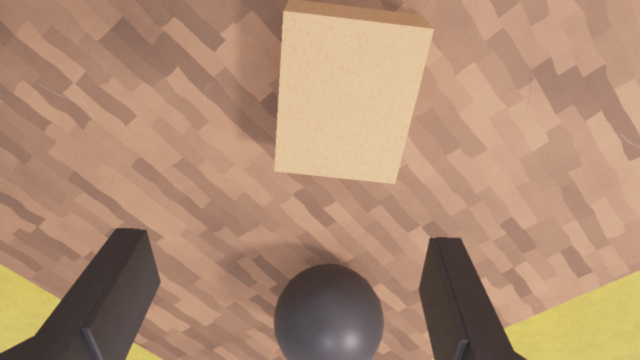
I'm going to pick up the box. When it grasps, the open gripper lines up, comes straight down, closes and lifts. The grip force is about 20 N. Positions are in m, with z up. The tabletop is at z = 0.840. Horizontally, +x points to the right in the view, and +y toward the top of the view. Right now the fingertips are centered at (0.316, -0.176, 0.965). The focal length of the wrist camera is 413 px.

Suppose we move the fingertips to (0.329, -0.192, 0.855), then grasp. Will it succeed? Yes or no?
Yes

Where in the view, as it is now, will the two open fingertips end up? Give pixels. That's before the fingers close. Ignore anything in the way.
(258, 137) and (406, 140)

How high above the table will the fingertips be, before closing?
0.015 m

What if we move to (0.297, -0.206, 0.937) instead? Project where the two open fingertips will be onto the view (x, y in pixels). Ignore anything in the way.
(148, 262) and (351, 268)

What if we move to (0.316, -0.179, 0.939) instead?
(183, 211) and (408, 217)

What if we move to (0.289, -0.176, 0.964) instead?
(69, 251) and (333, 259)

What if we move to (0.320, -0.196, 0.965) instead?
(181, 302) and (427, 310)
